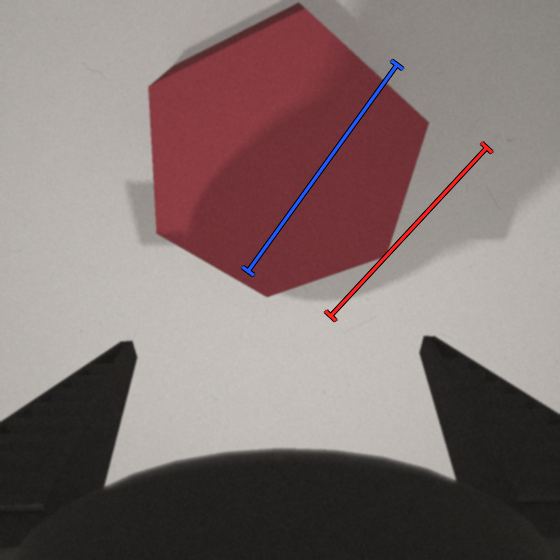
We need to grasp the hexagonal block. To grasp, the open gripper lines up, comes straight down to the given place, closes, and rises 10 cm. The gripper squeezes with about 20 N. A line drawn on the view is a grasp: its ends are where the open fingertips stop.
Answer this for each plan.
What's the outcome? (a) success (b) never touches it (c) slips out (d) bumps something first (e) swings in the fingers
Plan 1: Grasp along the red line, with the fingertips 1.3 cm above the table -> b
